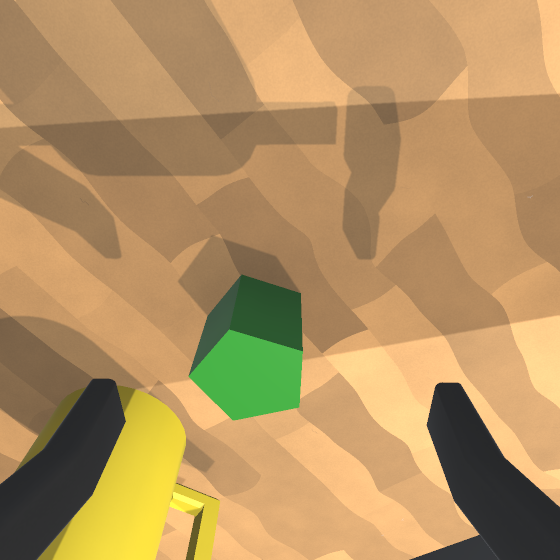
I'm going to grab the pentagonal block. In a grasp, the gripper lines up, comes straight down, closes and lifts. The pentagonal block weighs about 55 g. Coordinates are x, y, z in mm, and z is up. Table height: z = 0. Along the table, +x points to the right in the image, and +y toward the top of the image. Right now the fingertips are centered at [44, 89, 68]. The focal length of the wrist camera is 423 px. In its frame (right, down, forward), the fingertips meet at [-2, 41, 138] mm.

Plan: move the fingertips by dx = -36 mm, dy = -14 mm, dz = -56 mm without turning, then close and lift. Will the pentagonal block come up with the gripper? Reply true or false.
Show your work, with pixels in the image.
Open fingertips: [93, 333] and [311, 335]
Their height above the table: 11 mm
Way in: clear.
The fingers overlap it by 32 mm from their tips.
Width at the pads: 43 mm
Once gripped, the pads press on it head-on.
Weight: about 55 g
Center of mass: [254, 345], 3 mm horizontally from the middle of where it's gripped
The pads can hold that.
Answer: true
